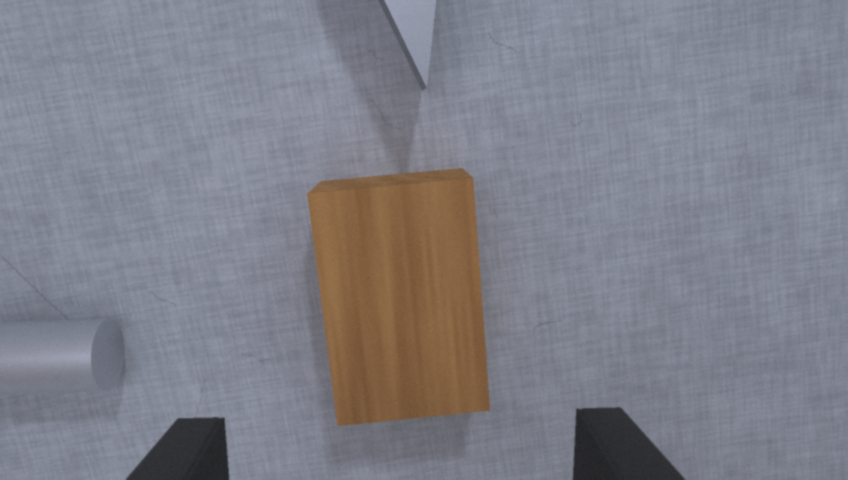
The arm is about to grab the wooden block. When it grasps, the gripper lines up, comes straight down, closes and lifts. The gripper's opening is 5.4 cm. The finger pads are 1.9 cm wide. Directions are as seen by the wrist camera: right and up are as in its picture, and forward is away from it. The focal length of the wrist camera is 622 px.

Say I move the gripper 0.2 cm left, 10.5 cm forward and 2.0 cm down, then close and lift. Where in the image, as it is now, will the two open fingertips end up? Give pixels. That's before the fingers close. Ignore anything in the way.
(325, 414) and (491, 410)

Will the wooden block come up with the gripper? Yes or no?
No
